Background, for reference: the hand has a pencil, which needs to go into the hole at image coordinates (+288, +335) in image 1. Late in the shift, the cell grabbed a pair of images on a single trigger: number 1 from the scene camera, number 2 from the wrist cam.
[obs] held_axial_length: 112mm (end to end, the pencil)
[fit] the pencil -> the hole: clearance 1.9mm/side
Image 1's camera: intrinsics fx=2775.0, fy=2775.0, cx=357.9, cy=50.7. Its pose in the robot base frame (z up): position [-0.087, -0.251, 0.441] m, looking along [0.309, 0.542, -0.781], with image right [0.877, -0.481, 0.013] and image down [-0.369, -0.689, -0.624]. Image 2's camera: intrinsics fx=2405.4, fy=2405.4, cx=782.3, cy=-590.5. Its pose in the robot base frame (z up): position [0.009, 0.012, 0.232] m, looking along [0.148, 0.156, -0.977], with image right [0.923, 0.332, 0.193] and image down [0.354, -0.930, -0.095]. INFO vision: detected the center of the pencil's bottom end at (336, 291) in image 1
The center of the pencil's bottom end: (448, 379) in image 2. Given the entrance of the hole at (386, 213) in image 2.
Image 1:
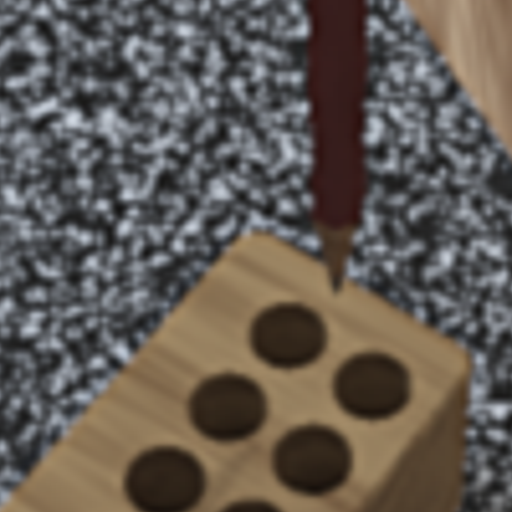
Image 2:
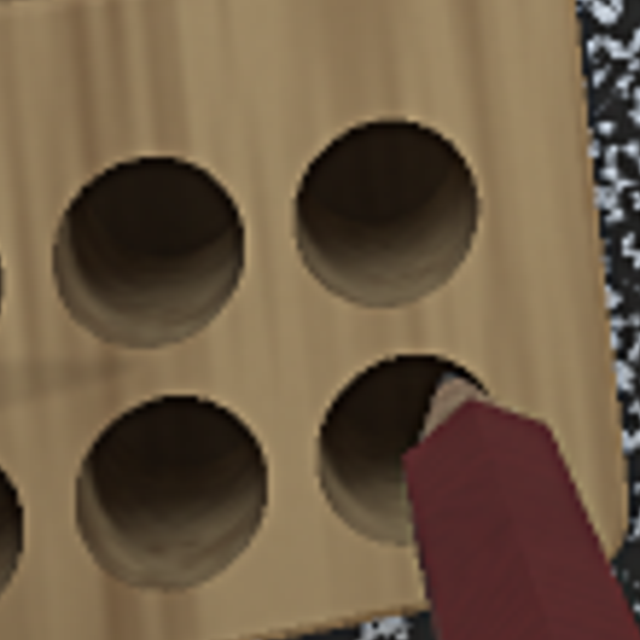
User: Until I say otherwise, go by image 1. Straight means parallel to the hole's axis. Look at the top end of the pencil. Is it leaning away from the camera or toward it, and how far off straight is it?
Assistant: Away from the camera, 2 degrees
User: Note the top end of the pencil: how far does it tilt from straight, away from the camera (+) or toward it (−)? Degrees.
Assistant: 2°
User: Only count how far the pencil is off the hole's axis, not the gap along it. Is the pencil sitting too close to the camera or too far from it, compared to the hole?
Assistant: Too close
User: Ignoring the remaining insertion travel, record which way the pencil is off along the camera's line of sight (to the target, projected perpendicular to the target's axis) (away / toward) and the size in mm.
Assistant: Toward, 2 mm
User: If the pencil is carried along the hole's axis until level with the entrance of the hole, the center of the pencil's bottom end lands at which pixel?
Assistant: (335, 346)
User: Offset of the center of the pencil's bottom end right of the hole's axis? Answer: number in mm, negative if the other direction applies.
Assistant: 8
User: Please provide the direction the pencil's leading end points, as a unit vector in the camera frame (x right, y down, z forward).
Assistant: [-0.01, 0.65, 0.76]
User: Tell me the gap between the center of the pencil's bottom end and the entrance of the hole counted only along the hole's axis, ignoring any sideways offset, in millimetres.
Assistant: 17
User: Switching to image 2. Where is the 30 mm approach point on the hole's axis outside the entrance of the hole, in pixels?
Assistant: (402, 325)
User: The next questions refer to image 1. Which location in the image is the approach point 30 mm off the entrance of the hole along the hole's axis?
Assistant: (287, 233)
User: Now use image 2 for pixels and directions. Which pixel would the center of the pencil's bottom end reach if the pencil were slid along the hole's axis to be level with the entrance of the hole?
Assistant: (435, 312)
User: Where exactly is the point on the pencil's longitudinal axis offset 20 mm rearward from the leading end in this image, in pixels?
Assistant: (477, 469)
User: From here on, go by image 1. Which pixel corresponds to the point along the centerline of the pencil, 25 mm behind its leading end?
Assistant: (337, 197)
